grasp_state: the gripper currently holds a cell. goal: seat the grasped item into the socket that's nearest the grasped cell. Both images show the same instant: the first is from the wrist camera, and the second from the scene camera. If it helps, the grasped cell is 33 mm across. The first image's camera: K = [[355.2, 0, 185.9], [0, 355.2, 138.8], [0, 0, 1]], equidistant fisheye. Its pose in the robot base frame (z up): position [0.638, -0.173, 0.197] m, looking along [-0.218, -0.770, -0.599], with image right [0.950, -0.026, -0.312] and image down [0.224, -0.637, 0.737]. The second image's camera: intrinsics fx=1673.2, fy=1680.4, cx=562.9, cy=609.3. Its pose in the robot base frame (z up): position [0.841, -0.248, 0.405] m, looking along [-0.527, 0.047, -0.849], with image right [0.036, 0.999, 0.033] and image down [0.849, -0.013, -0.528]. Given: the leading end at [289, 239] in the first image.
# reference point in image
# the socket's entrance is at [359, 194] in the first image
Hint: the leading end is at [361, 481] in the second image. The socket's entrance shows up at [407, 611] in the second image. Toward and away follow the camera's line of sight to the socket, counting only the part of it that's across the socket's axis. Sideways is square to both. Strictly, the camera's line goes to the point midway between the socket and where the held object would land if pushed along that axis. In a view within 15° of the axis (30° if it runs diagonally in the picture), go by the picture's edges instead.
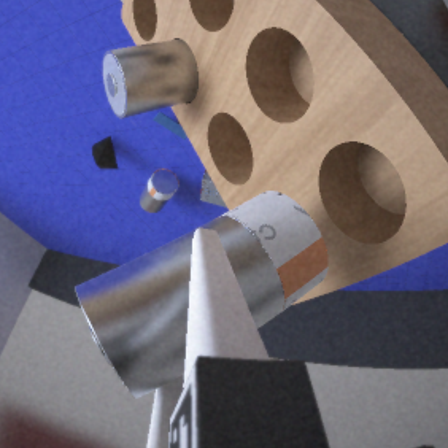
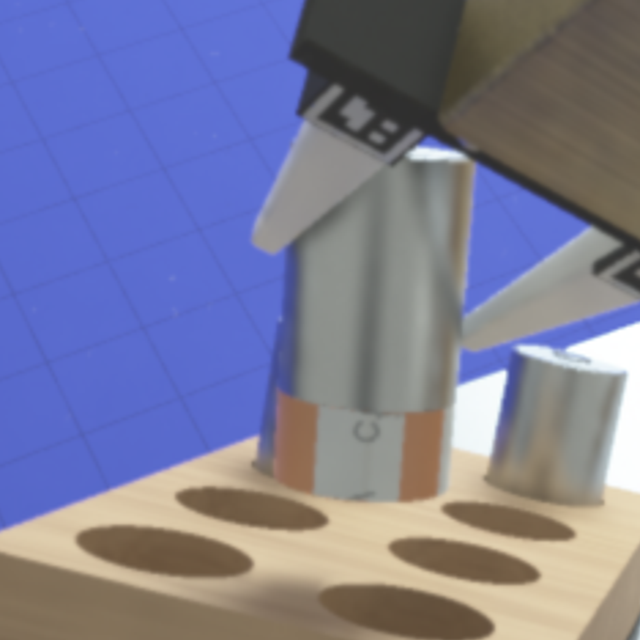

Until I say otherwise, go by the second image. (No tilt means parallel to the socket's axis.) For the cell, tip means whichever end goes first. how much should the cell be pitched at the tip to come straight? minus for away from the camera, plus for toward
+2°
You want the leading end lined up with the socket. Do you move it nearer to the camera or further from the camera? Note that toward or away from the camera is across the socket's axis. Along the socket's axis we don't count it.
Nearer
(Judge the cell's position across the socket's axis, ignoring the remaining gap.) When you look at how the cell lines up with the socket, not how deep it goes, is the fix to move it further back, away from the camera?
No
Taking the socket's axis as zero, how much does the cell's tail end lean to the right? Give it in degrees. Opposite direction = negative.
-6
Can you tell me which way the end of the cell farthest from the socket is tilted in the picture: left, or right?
Left
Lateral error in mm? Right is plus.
-12.9 mm
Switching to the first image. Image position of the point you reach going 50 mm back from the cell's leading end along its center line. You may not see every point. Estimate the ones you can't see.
[141, 325]
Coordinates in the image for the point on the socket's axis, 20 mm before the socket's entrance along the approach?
[318, 220]
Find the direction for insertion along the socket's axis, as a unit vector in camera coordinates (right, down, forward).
[0.86, -0.26, 0.45]
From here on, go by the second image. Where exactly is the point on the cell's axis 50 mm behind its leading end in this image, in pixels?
[380, 210]
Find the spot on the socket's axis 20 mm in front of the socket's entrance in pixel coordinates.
[426, 510]
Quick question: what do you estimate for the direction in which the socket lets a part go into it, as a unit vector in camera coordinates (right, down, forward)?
[-0.20, 0.94, 0.26]
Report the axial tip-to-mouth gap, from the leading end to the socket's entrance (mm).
22.4 mm
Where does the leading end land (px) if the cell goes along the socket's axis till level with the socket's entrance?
[341, 594]
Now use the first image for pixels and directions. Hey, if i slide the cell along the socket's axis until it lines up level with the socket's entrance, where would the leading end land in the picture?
[335, 211]
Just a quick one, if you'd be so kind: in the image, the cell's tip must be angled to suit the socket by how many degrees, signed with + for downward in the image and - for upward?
+3°
